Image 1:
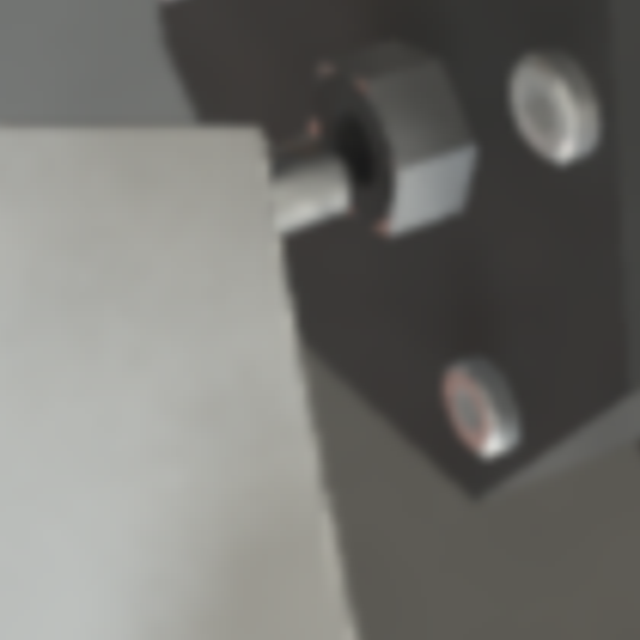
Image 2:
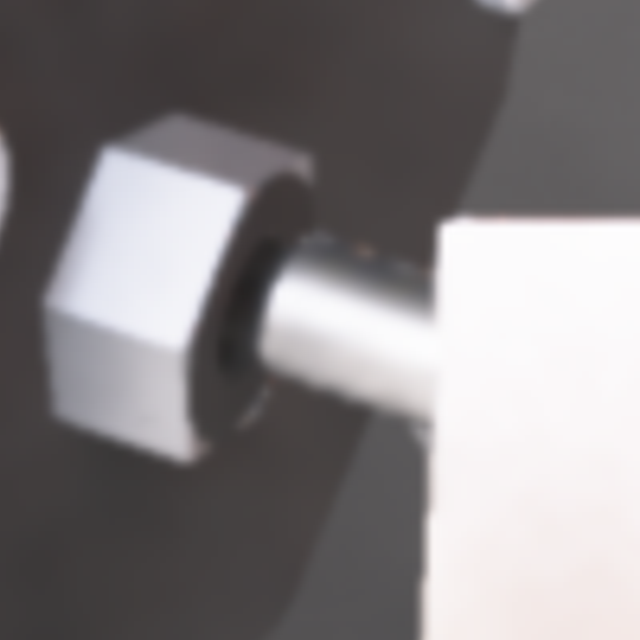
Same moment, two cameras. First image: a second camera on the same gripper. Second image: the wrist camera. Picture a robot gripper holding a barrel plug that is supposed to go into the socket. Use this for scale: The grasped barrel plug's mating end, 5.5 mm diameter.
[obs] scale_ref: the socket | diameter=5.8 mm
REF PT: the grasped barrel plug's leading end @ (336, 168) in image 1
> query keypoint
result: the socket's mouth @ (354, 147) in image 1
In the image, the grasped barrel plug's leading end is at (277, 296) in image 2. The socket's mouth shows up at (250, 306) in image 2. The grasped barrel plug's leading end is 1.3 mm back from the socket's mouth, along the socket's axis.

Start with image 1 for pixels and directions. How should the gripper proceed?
Move the barrel plug 1 mm up in the image and 1 mm closer to the camera. Then push it straight in.

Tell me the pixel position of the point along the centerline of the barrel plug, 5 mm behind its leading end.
(273, 191)

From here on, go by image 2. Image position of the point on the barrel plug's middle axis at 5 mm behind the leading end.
(395, 338)

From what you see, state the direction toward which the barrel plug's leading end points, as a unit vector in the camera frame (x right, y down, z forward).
[-0.91, -0.29, 0.29]

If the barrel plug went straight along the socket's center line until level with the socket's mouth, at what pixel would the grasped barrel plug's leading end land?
(246, 286)

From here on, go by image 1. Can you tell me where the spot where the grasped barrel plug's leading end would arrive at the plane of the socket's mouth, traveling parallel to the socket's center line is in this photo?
(353, 163)
